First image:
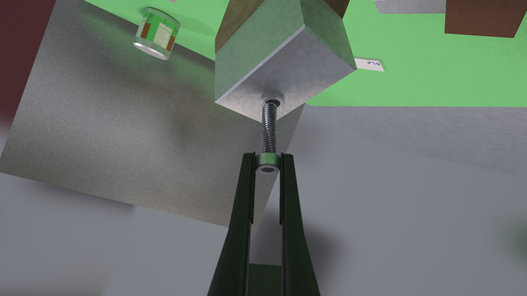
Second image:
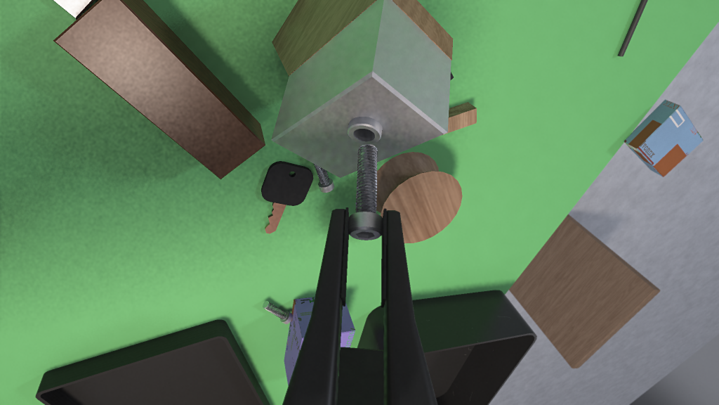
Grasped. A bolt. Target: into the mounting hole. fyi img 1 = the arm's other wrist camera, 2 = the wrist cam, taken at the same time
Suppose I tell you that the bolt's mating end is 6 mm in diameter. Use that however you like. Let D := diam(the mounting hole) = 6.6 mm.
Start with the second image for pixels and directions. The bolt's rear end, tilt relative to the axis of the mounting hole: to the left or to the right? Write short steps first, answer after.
Tip at x=367, y=149
20 mm back along its center line: x=366, y=209
If it were straight, that would be at x=358, y=209
The difference has a component of 7.3 px to the right
At about 3.59 px/mm, that's 7.3 / 3.59 = 2.0 mm
Its rear end leans asin(2.0 / 20) = 6° that way, so its tip points to the left
Answer: right
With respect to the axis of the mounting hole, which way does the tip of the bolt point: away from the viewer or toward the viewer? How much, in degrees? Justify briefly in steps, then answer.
If it were straight, the bolt would be seen about 58° from end-on
It's seen about 56° from end-on
Its rear end leans 58 - 56 = 2° toward the viewer, so its tip points away from the viewer
Answer: 2° away
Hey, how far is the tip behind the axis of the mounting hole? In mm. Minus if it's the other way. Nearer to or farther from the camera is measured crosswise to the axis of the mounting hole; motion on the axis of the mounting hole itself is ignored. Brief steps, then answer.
The second image: tip at x=367, y=149, mounting hole at x=364, y=135
The first image: tip at x=269, y=106, mounting hole at x=272, y=104
Let g be the gap along the axis, d the offset away from the second image's camera, and s the offset to the right in the second image
s ≈ 1.7 mm
In the second image it looks 4.0 mm out along the axis: 0.82 g + 0.57 d - 0.01 s = 4.0
In the first image it looks 0.8 mm out along the axis: 0.81 g - 0.58 d - 0.09 s = 0.8
Solving: g = 3.1 mm, d = 2.6 mm
Answer: 2.6
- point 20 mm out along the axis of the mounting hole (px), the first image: x=277, y=146
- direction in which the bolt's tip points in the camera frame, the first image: [0.03, -0.90, 0.44]
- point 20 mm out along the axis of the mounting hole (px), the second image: x=354, y=195
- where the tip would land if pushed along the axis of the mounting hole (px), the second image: x=369, y=140
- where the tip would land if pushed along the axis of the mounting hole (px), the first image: x=268, y=100
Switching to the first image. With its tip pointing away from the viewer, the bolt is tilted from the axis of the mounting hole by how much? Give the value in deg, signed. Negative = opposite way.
-1
